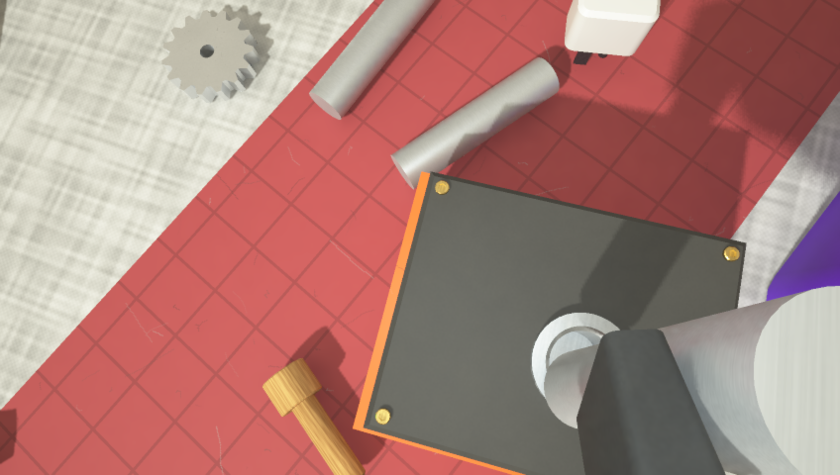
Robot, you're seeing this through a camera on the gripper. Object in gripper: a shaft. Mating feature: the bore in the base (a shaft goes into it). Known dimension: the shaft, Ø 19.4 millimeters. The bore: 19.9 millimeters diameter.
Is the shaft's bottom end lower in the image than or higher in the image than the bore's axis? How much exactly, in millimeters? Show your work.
Tip at [581, 389], bore at [583, 364]
Gap along the axis ≈ 21.6 mm
Pushed straight in, it lands at [562, 380]
Its miss has a component of 16.5 px down in the image
Scale that way ≈ 3.44 px/mm
Offset = 16.5 / 3.44 = 4.8 mm
Final answer: Lower, 4.8 mm

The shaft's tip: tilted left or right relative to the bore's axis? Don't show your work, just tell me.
Left

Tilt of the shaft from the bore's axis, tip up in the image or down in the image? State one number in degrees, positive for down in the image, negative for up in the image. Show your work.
Tip at [581, 389]
50 mm back along its center line: [677, 390]
If it were straight, that would be at [669, 427]
The difference has a component of 37.2 px up in the image
At about 6.76 px/mm, that's 37.2 / 6.76 = 5.5 mm
Its back end leans asin(5.5 / 50) = 6° that way, so its tip points down in the image
Final answer: +6

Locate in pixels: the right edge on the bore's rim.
[617, 364]

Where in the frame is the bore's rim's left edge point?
[550, 363]

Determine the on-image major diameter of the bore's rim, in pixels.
70 px

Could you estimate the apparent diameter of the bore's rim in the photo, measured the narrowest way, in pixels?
65 px

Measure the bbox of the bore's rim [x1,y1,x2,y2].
[550, 330, 617, 398]

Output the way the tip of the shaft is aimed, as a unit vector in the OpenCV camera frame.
[0.02, 0.30, 0.95]

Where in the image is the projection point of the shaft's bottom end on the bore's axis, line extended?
[606, 369]
